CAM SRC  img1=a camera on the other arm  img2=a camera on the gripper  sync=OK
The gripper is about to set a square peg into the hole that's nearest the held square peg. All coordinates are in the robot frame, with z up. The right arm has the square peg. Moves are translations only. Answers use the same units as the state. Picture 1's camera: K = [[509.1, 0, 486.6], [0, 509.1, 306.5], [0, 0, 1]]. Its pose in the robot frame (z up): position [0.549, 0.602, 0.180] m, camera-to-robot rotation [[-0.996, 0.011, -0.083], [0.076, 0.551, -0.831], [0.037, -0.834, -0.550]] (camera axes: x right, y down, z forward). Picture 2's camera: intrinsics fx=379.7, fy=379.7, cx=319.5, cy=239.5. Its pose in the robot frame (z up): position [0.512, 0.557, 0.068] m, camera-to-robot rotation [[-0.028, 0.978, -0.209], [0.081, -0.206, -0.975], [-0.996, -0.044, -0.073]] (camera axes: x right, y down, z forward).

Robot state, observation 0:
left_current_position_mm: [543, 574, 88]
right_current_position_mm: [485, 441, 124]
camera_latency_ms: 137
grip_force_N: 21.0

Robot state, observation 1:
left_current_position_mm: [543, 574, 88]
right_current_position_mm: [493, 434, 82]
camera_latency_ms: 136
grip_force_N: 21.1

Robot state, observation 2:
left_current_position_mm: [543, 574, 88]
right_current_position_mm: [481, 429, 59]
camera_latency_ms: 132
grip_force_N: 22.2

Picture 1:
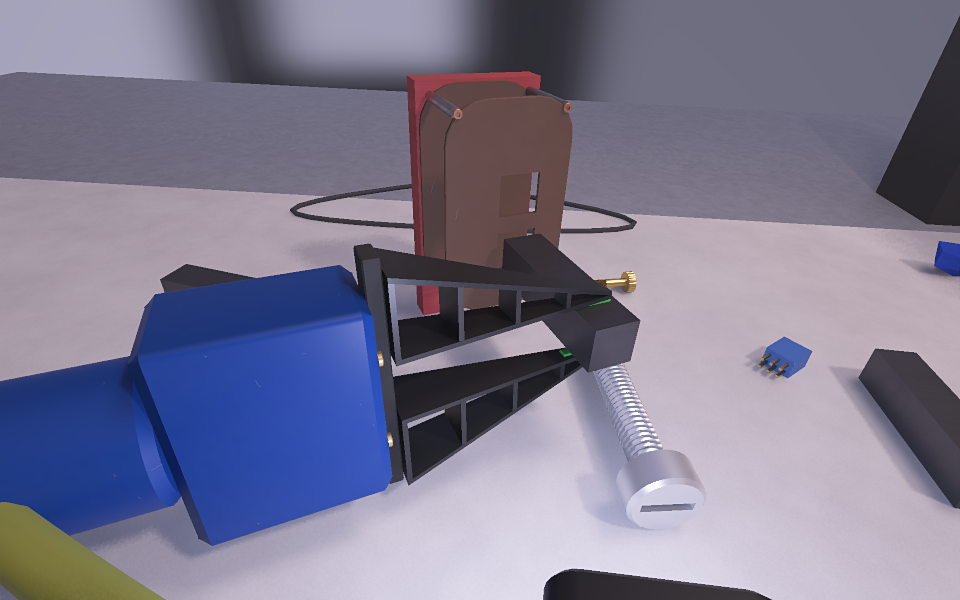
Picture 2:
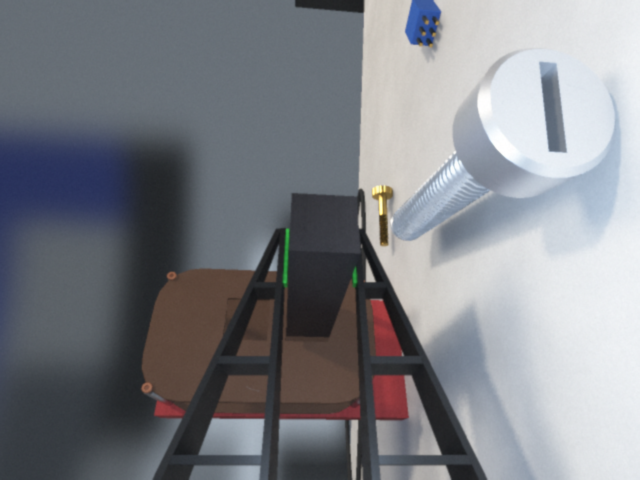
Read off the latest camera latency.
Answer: 132 ms

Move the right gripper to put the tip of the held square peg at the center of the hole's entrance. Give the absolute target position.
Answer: [483, 423, 59]
